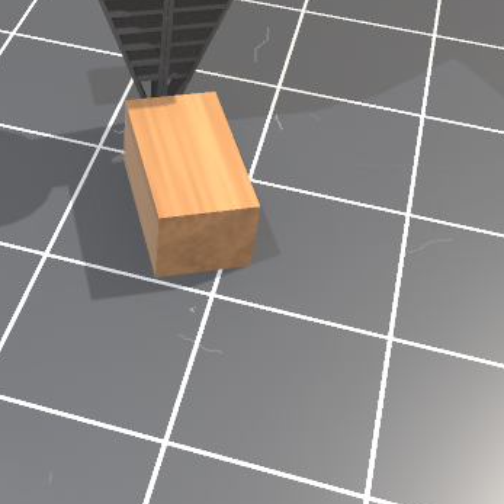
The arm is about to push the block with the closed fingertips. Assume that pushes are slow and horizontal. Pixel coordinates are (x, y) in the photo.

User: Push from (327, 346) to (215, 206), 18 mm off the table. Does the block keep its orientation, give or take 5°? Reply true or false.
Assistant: true

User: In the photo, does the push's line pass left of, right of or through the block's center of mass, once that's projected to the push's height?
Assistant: Through it

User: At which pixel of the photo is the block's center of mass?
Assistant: (186, 181)
